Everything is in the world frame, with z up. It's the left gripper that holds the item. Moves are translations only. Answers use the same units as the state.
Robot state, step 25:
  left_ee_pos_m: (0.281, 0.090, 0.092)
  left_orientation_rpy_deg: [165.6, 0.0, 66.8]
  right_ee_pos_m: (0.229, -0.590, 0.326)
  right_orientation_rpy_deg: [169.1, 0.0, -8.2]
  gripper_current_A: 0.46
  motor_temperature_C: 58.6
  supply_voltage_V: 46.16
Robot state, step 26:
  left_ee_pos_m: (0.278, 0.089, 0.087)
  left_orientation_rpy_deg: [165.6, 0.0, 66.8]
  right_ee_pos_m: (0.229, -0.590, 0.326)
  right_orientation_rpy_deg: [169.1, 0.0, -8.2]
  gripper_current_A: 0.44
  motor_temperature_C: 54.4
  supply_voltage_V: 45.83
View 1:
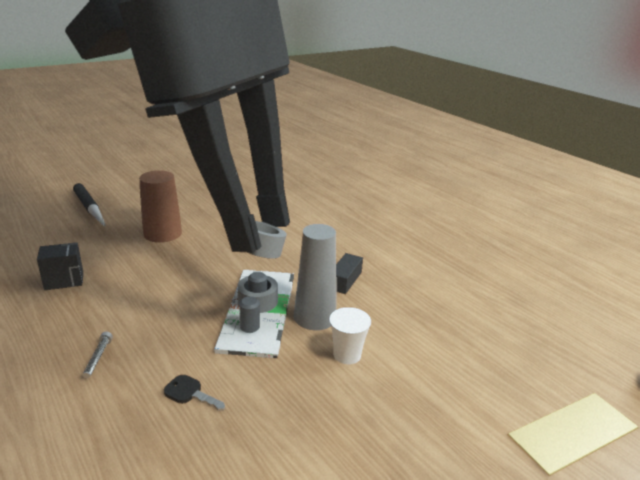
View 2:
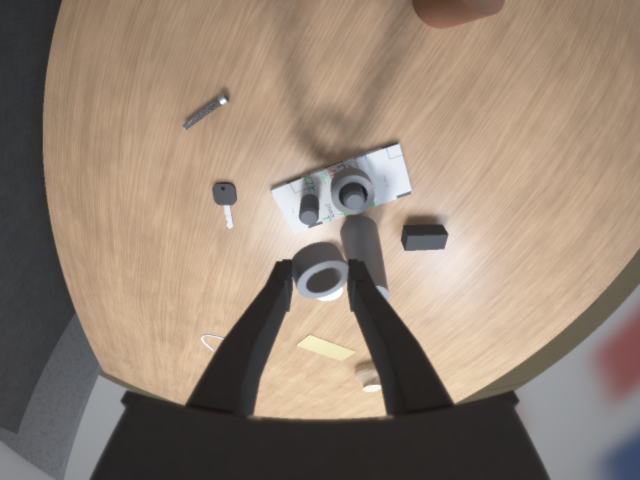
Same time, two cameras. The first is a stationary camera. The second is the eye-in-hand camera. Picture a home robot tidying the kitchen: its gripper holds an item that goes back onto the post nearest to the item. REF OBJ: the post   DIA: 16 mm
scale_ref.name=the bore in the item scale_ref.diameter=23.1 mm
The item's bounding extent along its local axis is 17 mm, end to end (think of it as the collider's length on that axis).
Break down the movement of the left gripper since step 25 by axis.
(-0.003, -0.001, -0.005)
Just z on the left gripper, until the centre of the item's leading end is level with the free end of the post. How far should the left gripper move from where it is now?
(0.000, 0.000, -0.045)
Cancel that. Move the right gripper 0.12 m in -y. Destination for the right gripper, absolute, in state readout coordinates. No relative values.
(0.229, -0.710, 0.326)
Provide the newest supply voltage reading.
45.83 V
